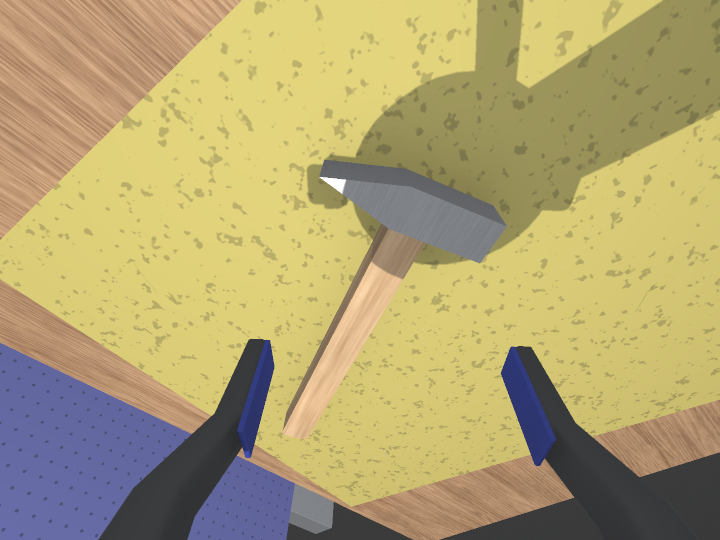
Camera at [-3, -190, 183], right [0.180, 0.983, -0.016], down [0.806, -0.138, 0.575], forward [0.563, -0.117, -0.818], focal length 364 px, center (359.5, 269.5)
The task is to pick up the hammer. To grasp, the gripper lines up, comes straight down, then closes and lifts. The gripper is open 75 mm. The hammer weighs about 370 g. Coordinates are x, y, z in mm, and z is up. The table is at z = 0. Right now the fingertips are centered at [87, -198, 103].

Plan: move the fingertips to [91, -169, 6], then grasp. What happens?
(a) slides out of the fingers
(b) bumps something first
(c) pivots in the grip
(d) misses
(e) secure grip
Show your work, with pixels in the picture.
Open fingertips: [365, 214] and [505, 218]
Their height above the table: 6 mm
Way in: clear.
The fingers overlap it by 17 mm from their tips.
Width at the pads: 60 mm
Once gripped, the pads press on it about 10° from head-on.
Weight: about 370 g
Center of mass: [410, 232], 12 mm horizontally from the middle of where it's gripped
The pads can hold that.
Answer: e
